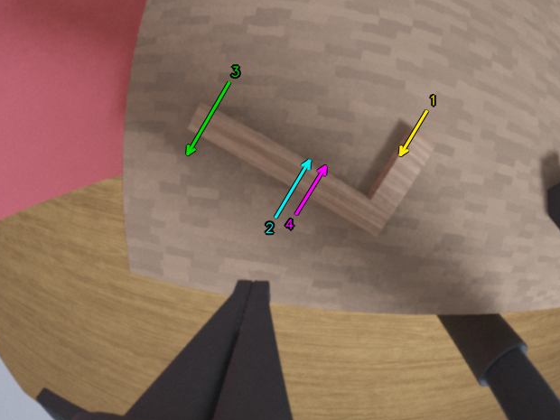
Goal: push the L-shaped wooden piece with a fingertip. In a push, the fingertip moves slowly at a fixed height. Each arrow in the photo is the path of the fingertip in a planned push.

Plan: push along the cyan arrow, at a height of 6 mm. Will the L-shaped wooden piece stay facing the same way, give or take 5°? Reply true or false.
false
